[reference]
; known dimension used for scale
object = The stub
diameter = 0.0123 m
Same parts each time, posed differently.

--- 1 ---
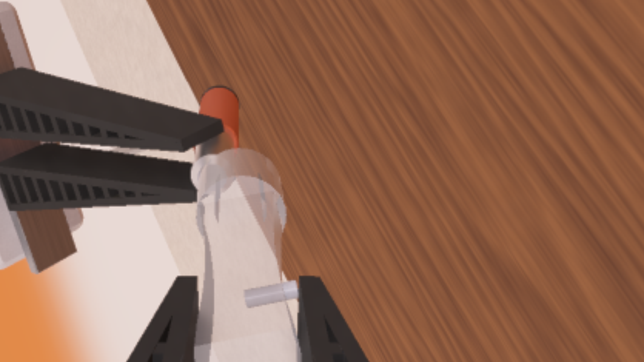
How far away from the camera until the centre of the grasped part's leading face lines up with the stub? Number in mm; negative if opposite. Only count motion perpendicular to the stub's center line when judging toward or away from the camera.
0.0
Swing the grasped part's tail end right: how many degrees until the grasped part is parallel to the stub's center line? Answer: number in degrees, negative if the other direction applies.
-2
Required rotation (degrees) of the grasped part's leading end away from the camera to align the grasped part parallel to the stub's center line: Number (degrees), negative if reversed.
4
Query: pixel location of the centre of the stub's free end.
(212, 177)
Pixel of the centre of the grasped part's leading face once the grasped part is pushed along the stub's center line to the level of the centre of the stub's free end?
(239, 178)
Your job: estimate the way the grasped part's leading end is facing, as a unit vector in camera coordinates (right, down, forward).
[-0.05, -0.44, 0.90]
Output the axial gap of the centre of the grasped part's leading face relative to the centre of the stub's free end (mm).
5.7

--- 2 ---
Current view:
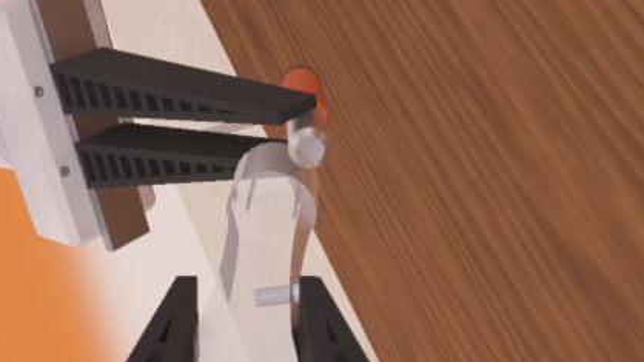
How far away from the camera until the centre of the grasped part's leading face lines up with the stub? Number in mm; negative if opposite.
-4.7
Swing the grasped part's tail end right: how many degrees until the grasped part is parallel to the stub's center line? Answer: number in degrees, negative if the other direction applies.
5
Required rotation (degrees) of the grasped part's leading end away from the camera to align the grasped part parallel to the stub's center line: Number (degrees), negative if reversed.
5
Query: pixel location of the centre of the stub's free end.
(309, 150)
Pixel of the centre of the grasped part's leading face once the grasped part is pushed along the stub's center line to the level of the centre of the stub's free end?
(276, 168)
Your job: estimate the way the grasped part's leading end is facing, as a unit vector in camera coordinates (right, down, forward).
[0.09, -0.47, 0.88]
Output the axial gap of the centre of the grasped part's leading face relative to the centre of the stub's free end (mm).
9.4

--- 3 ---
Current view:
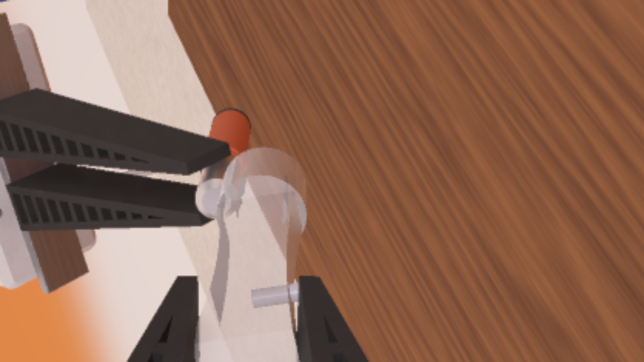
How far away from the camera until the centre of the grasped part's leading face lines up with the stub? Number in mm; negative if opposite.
6.8
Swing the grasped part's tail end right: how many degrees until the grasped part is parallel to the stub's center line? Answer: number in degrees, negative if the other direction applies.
1
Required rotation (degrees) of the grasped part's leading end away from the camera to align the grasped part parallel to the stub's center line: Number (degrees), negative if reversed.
6
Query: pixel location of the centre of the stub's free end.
(216, 201)
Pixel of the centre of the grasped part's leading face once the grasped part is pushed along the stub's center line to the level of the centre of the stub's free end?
(264, 183)
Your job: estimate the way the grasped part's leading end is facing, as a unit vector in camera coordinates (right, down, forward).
[0.04, -0.44, 0.89]
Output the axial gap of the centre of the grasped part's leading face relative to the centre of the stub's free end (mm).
1.3

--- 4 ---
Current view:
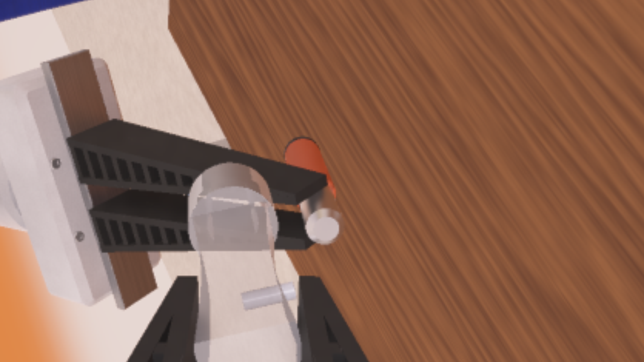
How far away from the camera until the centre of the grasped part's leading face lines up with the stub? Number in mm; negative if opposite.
22.2
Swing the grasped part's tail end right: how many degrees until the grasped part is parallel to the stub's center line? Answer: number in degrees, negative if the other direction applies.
-3
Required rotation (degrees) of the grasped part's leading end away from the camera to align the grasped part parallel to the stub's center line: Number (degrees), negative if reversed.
2
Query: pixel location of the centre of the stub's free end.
(326, 228)
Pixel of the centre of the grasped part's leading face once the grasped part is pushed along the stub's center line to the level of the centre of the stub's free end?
(229, 177)
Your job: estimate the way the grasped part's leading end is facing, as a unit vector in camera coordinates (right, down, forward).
[-0.09, -0.38, 0.92]
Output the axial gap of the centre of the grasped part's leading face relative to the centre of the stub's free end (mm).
20.1

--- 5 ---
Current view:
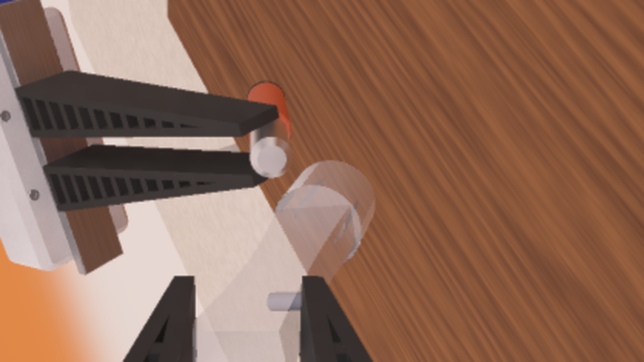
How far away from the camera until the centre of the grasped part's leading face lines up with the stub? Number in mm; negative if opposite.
-11.2
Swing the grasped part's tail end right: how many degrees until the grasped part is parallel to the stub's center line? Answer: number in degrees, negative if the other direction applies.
20
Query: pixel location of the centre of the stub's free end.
(271, 159)
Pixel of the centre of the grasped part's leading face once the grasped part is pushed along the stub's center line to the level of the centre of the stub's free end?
(329, 184)
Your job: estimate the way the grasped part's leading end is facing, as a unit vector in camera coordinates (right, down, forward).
[0.32, -0.38, 0.87]
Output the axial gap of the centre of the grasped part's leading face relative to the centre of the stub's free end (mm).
12.5

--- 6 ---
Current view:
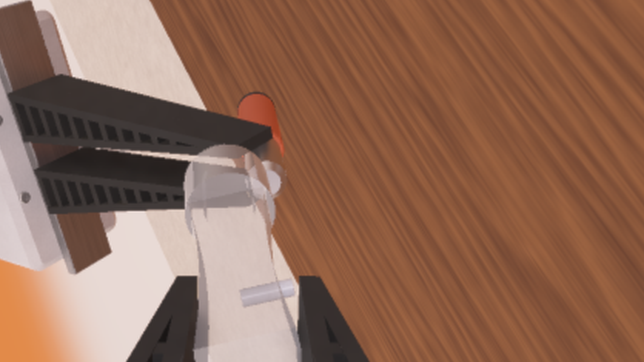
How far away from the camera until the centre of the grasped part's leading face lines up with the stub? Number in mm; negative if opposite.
6.5
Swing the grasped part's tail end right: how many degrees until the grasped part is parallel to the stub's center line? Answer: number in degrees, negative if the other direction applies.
-3
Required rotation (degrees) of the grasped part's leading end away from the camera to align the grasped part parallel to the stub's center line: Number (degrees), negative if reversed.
5
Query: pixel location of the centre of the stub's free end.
(266, 183)
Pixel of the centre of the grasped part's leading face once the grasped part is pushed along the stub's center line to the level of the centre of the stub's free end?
(226, 165)
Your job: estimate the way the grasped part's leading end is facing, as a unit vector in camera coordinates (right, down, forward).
[-0.11, -0.46, 0.88]
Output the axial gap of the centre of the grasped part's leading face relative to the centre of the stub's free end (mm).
13.9

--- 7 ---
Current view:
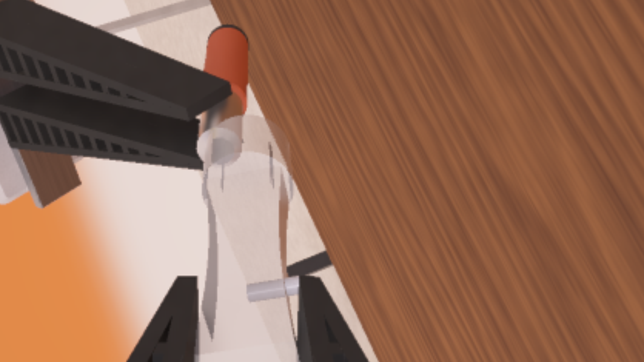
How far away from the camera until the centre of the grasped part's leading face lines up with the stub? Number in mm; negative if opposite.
0.9
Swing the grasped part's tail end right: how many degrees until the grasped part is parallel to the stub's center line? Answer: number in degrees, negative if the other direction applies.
-1
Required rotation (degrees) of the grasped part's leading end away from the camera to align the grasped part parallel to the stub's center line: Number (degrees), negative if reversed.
3
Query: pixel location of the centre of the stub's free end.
(219, 151)
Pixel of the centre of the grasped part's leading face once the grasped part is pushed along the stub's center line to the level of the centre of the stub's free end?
(247, 150)
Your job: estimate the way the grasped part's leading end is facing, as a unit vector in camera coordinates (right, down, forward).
[-0.02, -0.58, 0.81]
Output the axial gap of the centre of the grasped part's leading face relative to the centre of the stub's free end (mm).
0.9

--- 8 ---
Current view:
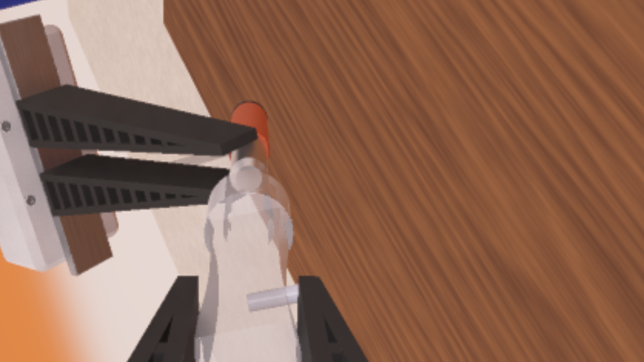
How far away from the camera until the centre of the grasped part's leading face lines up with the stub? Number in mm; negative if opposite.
0.0
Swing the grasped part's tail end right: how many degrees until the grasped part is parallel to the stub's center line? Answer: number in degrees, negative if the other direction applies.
0
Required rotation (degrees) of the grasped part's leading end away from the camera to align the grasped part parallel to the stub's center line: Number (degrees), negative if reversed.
0
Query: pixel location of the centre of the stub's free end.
(248, 178)
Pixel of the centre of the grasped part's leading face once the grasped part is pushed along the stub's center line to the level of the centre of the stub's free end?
(248, 178)
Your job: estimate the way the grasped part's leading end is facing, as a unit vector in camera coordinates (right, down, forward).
[-0.02, -0.34, 0.94]
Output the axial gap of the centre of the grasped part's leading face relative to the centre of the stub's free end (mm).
27.3
